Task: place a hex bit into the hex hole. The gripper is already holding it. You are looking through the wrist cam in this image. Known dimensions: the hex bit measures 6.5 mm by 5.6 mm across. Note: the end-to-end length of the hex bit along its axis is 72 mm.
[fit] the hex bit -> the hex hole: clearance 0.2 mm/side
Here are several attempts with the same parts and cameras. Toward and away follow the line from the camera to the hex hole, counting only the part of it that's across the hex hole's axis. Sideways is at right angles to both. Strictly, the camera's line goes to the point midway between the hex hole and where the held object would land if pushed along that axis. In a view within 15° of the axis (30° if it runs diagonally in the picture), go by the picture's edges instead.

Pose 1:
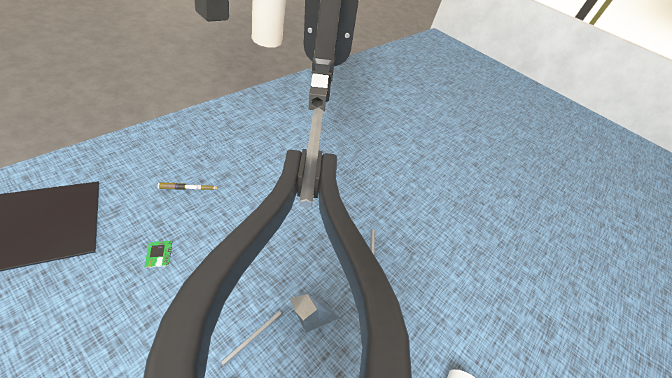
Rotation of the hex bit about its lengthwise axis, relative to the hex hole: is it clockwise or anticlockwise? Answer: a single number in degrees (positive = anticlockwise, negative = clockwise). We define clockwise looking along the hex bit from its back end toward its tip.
1

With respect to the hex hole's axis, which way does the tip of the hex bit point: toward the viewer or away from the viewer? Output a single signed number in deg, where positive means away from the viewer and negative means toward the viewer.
0

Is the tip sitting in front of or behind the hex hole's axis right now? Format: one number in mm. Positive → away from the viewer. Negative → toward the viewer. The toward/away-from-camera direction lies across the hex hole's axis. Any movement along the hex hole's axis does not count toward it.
0

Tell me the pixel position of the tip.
[318, 112]

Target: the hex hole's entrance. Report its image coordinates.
[317, 103]

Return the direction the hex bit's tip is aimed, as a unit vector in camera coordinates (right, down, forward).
[0.04, -0.73, 0.68]

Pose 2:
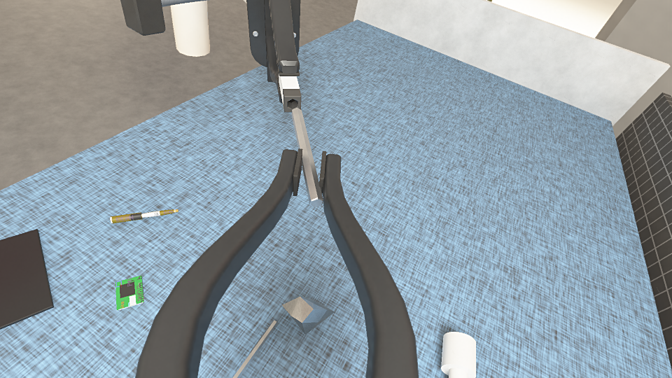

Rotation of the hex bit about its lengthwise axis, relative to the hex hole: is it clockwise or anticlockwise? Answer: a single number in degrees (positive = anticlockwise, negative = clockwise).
-6

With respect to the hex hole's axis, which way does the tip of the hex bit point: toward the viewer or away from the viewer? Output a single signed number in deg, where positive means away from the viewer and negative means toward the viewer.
0

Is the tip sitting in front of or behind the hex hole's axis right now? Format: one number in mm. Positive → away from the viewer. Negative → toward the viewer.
-1

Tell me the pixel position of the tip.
[296, 111]

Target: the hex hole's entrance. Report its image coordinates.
[292, 104]

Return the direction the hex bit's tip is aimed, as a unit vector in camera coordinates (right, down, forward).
[-0.21, -0.72, 0.66]

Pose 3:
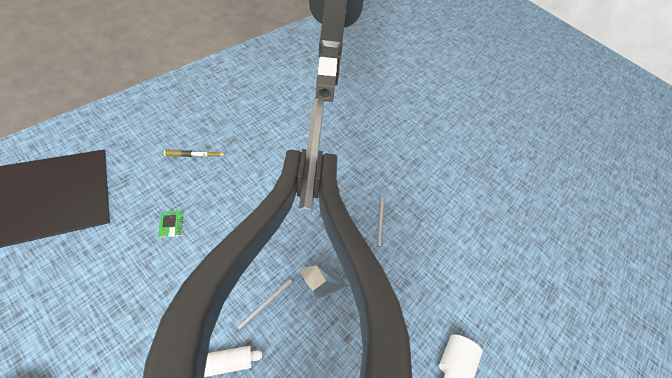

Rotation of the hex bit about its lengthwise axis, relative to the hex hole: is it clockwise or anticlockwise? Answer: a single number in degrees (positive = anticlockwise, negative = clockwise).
12

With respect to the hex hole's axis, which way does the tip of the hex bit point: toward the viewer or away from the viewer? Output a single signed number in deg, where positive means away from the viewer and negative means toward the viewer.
0

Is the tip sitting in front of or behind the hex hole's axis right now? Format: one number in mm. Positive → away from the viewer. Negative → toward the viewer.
6

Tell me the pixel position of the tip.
[318, 101]

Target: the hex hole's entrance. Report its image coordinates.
[324, 93]

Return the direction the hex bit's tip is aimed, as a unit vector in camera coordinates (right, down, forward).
[0.06, -0.84, 0.54]

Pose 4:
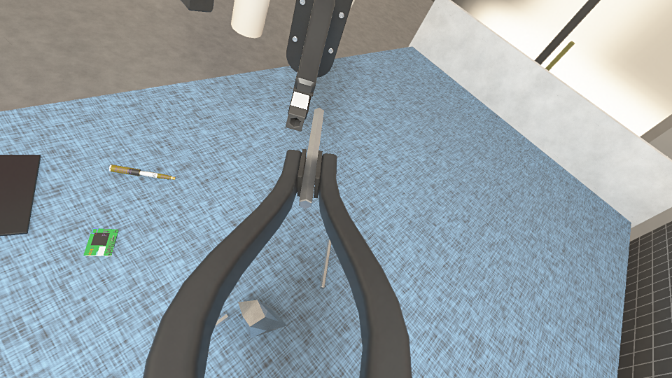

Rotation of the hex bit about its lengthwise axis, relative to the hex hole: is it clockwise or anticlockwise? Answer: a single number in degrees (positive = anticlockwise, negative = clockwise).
10

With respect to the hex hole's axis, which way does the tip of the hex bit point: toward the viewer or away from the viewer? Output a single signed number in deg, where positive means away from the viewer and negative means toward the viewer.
0

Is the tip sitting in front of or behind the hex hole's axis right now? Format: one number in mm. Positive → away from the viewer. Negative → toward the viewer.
-12

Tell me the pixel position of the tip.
[319, 111]

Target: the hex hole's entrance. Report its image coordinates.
[295, 122]

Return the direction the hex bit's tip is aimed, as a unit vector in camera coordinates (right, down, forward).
[0.05, -0.73, 0.68]

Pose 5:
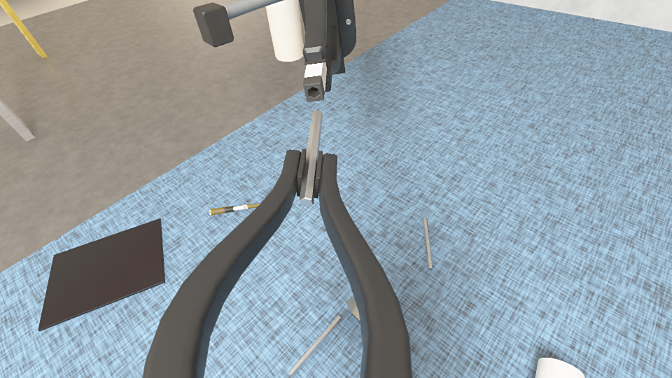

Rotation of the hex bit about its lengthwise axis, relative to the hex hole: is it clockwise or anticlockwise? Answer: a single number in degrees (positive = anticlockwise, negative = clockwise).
0

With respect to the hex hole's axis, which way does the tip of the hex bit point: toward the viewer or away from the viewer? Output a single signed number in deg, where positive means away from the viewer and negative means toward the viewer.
2

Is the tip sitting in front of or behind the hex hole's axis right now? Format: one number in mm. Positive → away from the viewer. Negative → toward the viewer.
10

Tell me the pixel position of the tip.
[317, 114]

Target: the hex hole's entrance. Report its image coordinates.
[313, 92]

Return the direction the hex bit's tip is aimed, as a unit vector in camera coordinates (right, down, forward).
[0.03, -0.71, 0.71]

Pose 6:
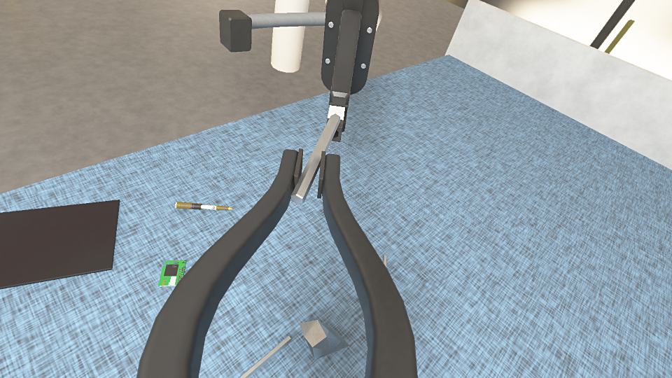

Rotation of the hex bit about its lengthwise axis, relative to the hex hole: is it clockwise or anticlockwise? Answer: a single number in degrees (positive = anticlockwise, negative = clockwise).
7

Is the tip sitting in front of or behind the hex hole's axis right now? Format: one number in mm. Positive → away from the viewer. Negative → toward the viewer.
-13

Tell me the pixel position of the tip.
[335, 118]

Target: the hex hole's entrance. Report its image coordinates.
[333, 134]

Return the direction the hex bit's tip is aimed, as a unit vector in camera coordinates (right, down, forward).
[0.23, -0.66, 0.72]

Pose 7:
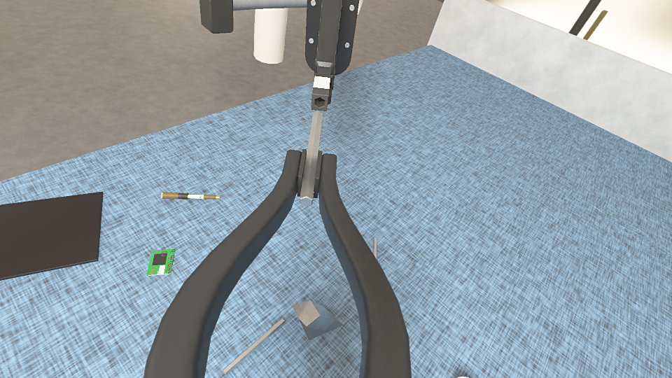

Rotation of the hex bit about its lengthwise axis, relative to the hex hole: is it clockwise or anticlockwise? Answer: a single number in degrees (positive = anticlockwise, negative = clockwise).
0

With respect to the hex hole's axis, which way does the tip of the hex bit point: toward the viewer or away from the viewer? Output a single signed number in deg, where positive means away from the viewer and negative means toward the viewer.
0

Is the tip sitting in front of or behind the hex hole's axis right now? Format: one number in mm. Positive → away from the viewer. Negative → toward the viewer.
0

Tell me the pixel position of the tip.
[317, 115]

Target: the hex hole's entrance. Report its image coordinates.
[319, 102]

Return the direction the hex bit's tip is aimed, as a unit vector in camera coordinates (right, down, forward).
[0.03, -0.69, 0.72]

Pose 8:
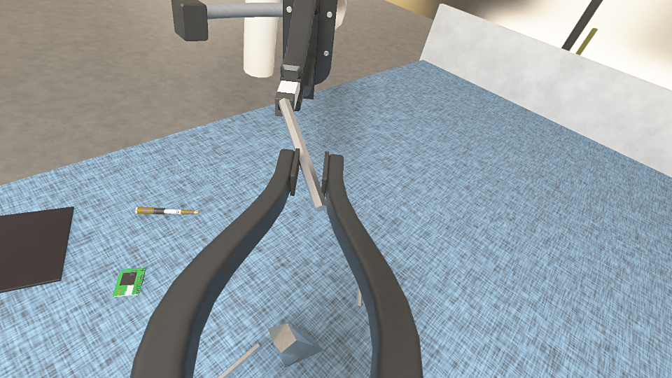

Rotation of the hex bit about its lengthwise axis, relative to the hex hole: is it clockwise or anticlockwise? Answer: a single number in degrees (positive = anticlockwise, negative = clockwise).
0

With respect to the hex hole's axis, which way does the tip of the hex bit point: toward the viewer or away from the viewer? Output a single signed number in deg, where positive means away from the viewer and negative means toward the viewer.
-9

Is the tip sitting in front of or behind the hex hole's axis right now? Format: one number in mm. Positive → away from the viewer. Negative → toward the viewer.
-5

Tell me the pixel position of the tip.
[283, 101]

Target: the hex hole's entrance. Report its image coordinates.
[283, 108]

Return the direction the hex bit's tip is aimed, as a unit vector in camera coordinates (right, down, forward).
[-0.32, -0.81, 0.49]
